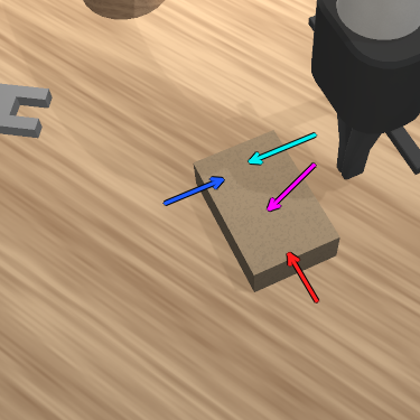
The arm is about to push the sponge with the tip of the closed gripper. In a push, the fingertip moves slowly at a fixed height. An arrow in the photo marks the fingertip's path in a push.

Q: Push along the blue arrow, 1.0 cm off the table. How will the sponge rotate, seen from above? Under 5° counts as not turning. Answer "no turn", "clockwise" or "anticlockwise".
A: clockwise
